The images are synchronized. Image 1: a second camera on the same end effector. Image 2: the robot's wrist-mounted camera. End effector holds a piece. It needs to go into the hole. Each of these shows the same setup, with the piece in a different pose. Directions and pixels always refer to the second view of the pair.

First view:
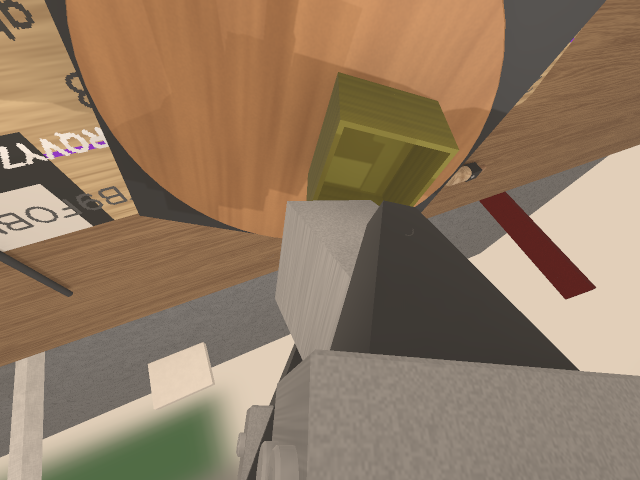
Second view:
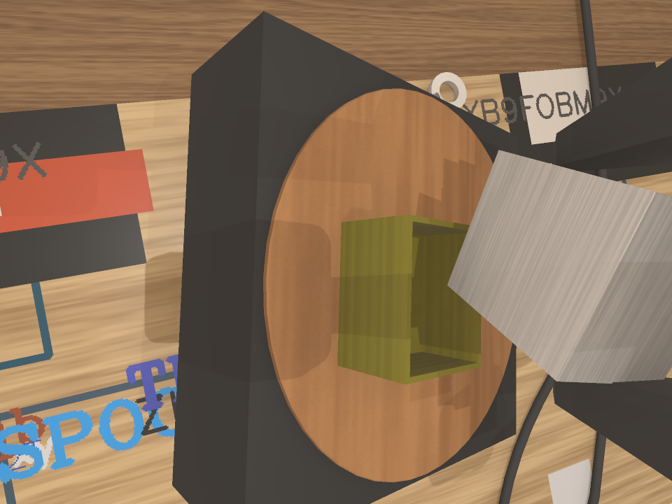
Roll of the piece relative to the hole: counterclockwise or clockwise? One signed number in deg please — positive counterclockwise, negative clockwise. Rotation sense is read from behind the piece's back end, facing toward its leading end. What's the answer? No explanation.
-1

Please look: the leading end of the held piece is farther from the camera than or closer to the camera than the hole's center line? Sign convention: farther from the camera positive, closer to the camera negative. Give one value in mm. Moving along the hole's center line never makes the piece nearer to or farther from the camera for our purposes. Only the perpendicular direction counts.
11

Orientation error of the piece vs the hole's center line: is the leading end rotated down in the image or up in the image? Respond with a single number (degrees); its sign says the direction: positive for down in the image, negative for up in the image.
-24

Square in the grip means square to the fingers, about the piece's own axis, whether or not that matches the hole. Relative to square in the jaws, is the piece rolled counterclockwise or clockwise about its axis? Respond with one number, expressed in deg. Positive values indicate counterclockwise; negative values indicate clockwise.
-5

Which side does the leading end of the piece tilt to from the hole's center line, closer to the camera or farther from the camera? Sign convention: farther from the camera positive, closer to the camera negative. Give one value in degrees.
23

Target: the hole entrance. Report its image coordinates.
[447, 297]

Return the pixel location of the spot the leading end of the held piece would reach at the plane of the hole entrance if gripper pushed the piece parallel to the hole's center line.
[471, 232]

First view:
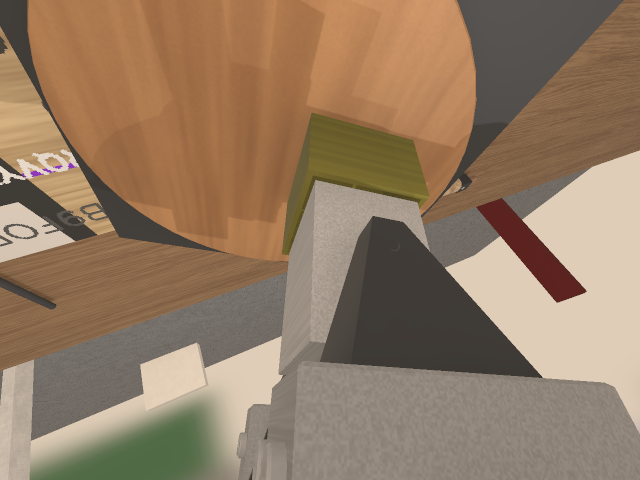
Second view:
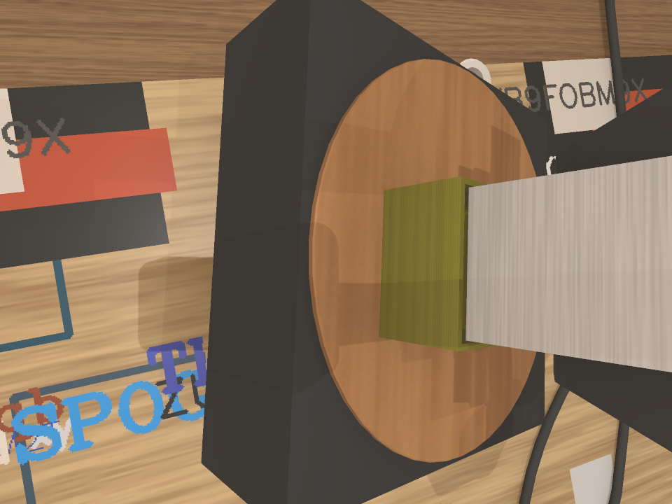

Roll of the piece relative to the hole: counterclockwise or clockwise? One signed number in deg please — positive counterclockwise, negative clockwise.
0

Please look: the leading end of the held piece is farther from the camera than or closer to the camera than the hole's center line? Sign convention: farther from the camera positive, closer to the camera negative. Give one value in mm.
0

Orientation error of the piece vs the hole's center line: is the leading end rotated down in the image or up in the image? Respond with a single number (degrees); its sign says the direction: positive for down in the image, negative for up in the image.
0

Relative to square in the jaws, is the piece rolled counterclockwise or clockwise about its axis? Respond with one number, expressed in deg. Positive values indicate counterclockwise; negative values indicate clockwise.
0

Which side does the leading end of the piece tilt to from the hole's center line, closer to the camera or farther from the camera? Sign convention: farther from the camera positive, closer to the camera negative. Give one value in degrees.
0

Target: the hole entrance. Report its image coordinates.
[496, 266]

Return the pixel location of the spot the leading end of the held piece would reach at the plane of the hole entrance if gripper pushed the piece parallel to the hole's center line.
[496, 266]

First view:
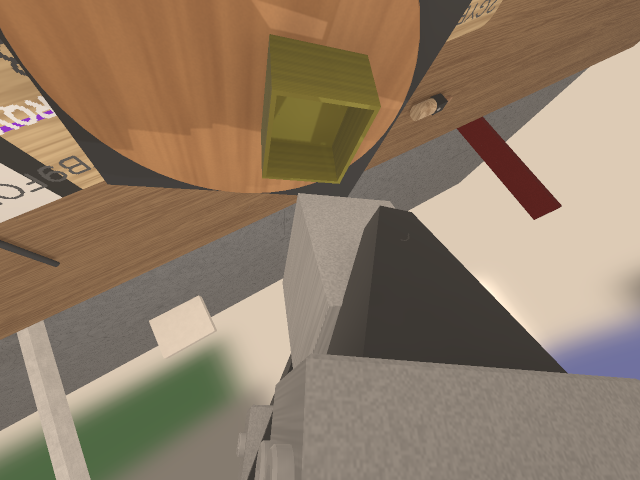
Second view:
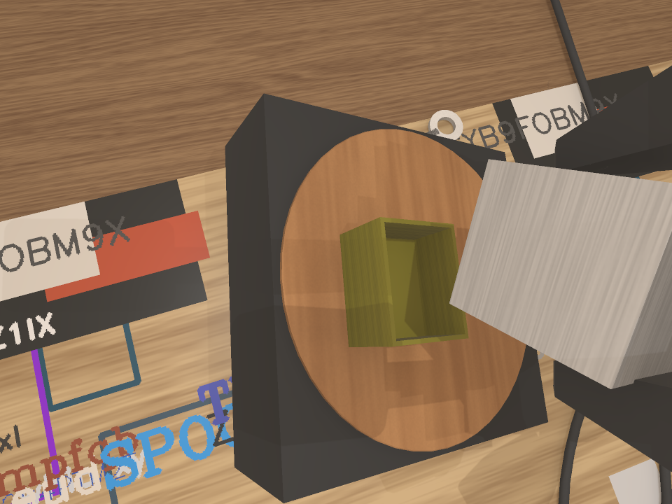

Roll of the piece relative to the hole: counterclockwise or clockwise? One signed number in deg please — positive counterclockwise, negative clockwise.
-1

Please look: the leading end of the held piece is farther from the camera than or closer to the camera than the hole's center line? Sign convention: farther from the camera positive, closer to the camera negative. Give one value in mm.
-3

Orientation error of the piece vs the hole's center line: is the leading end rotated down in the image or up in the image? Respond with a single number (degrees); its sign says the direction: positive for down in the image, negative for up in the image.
-28

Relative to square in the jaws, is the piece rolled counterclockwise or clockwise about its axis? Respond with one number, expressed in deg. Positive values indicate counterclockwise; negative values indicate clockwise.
1

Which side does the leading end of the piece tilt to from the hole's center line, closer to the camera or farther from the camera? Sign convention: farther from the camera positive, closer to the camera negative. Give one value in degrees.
4

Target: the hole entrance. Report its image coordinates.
[426, 279]

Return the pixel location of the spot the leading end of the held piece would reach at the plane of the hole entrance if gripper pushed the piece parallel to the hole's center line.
[413, 262]

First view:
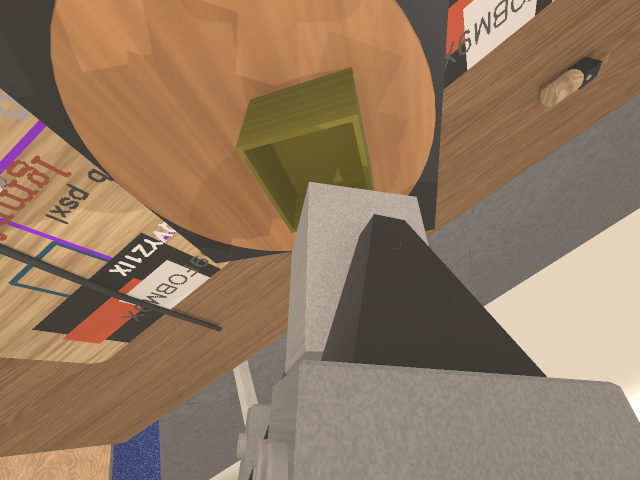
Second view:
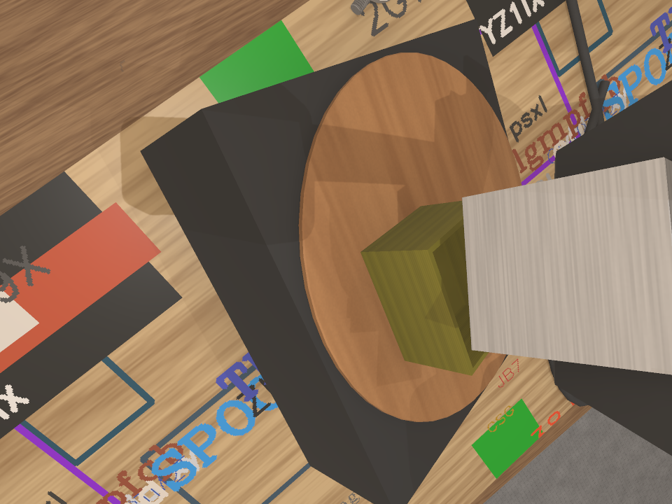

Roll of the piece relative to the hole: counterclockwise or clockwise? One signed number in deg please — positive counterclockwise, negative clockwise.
-29

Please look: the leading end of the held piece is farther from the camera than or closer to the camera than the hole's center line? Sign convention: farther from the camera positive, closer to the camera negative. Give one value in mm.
-10

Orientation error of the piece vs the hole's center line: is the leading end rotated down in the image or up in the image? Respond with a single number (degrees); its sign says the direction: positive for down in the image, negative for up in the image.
3

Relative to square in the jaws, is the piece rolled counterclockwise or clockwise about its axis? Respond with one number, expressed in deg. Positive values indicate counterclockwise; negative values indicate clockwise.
4

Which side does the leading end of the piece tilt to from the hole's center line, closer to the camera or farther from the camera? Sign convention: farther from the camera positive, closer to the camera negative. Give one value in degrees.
2

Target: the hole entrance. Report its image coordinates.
[479, 283]

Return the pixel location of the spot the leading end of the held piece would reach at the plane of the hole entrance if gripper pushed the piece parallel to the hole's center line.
[459, 270]

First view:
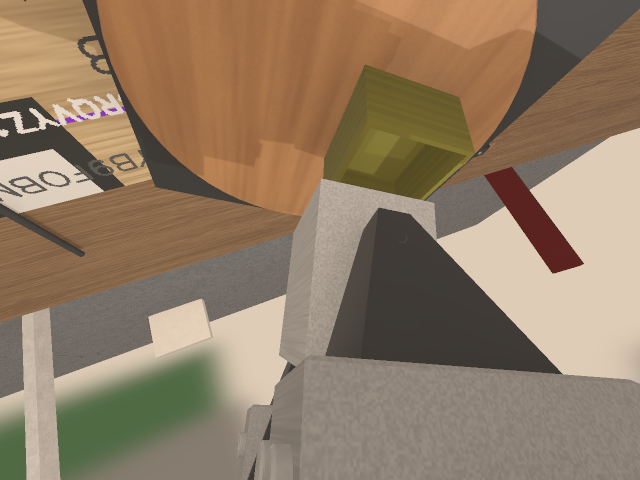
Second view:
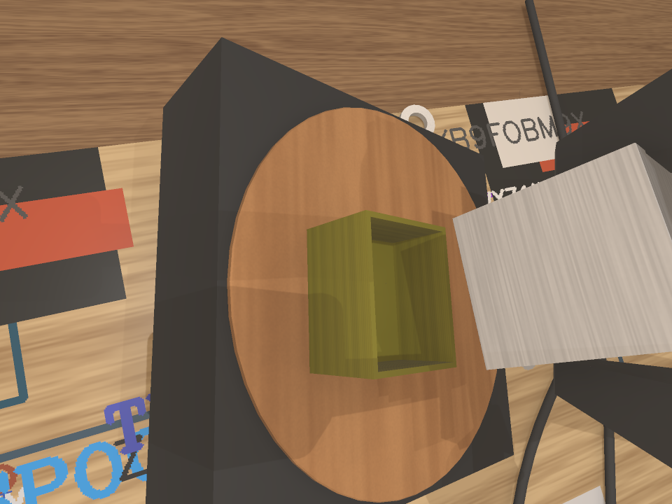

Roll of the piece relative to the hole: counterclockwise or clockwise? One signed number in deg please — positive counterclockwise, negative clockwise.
1

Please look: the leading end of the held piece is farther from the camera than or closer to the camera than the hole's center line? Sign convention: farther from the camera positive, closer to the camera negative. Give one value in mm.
12

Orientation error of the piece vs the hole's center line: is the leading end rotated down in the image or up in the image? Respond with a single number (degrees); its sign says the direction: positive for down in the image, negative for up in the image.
8

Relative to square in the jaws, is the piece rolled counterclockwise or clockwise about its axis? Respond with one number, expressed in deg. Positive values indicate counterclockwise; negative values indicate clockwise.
0

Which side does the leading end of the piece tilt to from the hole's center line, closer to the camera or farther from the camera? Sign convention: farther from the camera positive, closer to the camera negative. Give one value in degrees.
0

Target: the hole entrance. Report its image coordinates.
[414, 293]

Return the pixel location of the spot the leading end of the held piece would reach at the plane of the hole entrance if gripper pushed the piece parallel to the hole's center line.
[443, 296]

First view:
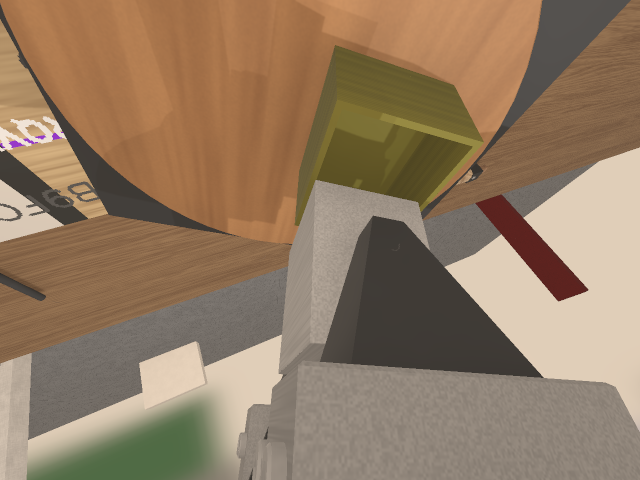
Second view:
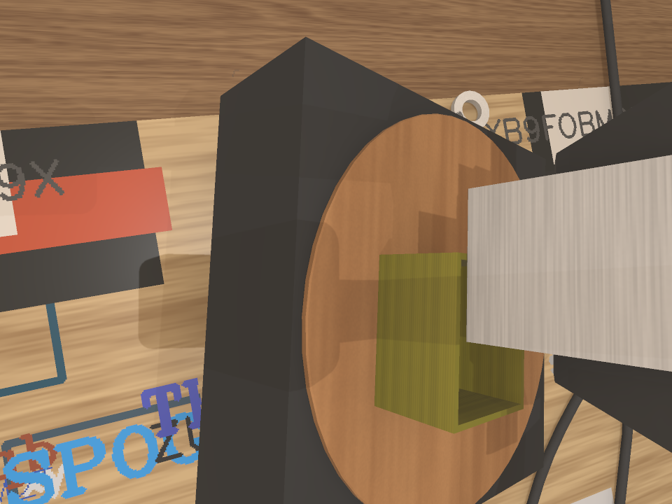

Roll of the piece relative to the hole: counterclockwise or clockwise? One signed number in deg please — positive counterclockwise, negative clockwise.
0

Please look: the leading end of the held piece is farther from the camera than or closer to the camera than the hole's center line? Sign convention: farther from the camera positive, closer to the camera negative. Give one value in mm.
0

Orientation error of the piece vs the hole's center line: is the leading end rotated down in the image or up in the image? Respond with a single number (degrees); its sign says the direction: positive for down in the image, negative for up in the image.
0

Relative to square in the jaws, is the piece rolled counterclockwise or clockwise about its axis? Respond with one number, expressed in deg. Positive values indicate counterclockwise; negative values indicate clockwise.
0

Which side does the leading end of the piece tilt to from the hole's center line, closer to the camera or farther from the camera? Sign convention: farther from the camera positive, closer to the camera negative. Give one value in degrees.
0

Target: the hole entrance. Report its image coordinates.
[493, 337]

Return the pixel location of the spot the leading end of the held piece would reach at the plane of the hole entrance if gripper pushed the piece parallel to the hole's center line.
[496, 267]
